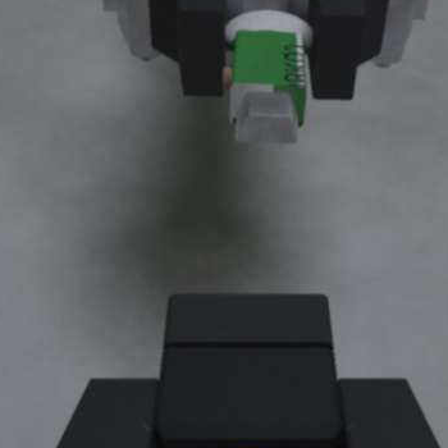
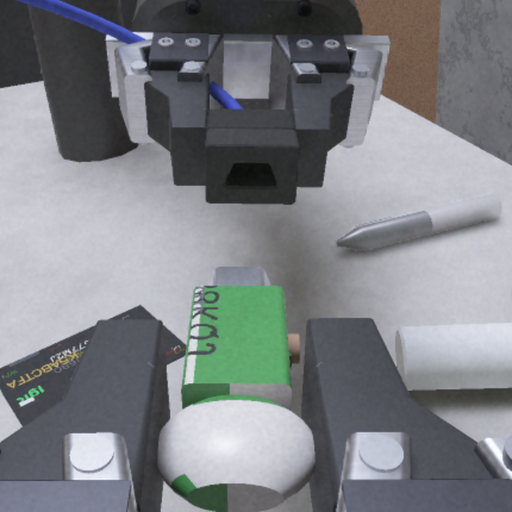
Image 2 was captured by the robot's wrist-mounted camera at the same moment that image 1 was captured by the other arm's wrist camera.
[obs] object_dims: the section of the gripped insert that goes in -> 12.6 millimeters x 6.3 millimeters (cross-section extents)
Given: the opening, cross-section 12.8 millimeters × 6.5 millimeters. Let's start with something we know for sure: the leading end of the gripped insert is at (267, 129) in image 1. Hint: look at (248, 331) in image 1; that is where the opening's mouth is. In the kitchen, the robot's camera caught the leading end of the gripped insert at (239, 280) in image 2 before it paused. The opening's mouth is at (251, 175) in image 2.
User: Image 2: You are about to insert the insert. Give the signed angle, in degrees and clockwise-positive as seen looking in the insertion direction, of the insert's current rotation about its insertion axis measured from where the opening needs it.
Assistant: -2°
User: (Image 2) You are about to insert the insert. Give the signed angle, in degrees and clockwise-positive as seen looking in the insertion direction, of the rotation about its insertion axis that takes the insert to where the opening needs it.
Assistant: +2°
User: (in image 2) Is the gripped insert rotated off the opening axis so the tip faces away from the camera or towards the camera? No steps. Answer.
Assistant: Away
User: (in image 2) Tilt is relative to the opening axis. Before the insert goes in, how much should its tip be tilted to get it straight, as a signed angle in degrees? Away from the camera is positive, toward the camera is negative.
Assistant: -2°
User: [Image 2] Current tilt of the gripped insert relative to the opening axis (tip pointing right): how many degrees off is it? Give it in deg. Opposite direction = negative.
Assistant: 1
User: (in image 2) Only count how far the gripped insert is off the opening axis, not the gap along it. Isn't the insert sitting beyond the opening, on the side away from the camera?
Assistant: No
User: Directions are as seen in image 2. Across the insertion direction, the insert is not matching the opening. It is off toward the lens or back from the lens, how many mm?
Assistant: Toward the lens, 4.8 mm.
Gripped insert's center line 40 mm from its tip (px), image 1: (268, 34)
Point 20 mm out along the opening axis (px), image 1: (248, 245)
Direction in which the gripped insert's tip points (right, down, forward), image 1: [-0.03, 0.71, -0.70]
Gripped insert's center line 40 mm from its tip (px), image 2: (235, 456)
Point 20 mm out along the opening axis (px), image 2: (254, 217)
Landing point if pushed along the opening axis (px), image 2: (236, 158)
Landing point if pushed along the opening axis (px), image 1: (273, 310)
